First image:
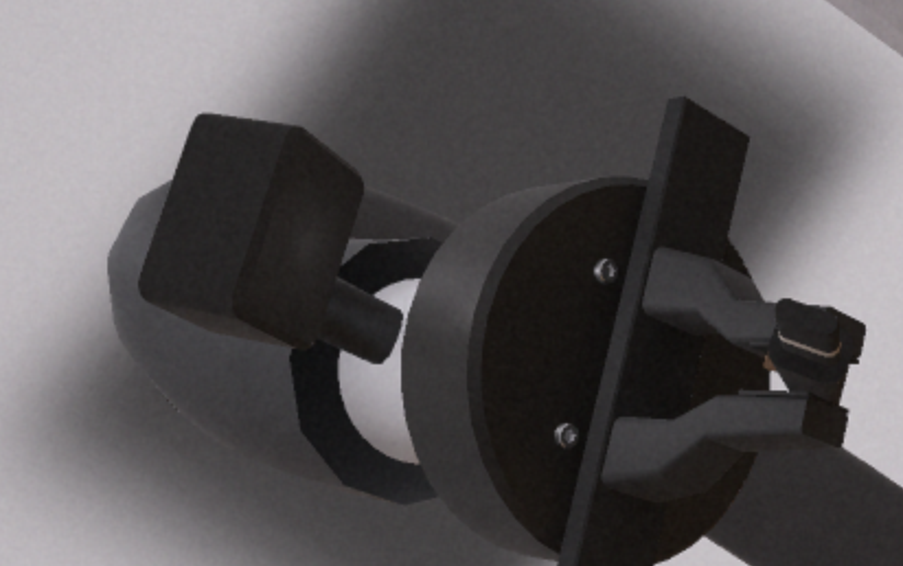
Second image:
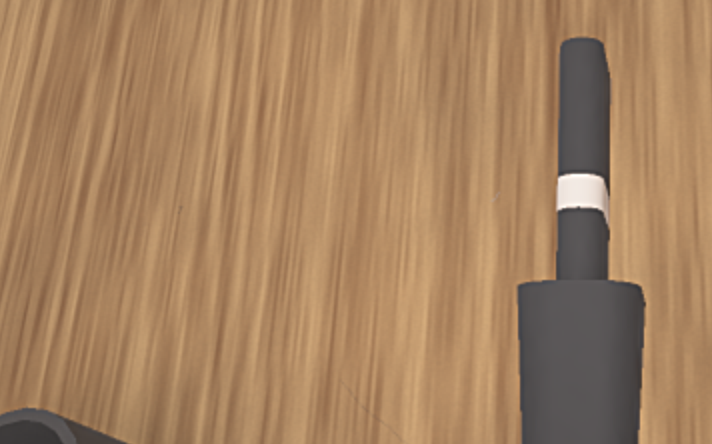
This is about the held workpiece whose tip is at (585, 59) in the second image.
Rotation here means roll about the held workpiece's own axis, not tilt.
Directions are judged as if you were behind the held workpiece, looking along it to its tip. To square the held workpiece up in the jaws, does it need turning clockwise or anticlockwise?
Clockwise

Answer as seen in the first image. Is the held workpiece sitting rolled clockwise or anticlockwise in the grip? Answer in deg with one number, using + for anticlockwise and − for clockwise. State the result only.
-9

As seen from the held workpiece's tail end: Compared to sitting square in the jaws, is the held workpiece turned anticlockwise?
Yes

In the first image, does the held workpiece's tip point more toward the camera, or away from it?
Toward

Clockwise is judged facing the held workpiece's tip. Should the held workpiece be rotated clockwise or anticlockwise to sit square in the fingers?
Anticlockwise
